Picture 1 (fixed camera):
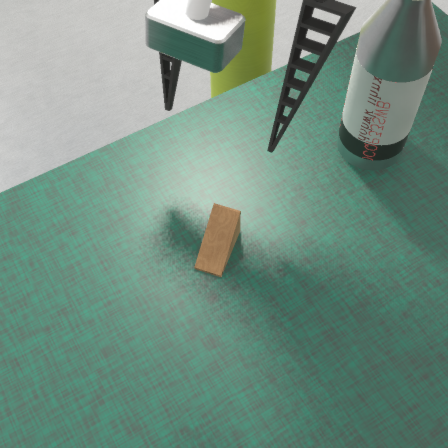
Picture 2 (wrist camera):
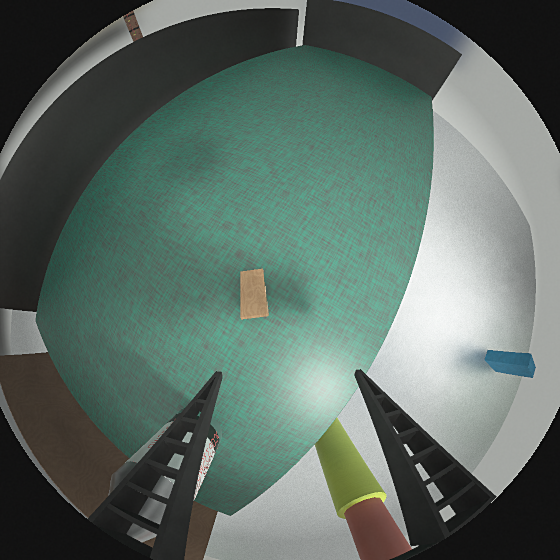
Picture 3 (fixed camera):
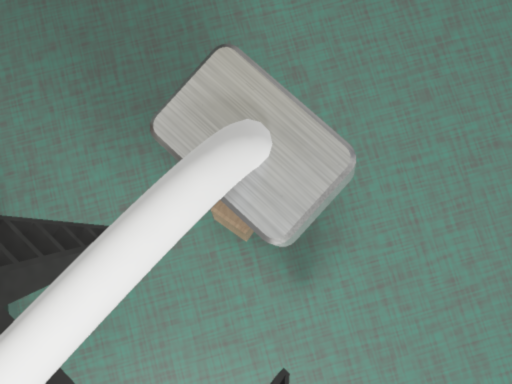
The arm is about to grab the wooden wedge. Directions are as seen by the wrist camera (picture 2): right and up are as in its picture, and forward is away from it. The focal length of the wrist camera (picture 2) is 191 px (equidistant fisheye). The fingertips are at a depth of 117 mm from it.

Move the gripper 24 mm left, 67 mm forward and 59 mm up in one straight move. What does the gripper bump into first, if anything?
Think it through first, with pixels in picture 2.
Path of the gripper's tip: (290, 377) to (262, 286)
Height above the table: 76 mm to 19 mm
Nothing is in the way.
Answer: Nothing

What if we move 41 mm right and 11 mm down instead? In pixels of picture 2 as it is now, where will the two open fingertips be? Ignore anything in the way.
(281, 390) and (398, 376)

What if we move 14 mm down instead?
(224, 390) and (352, 388)

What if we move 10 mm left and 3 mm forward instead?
(210, 370) and (340, 371)

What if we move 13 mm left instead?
(204, 372) and (337, 374)
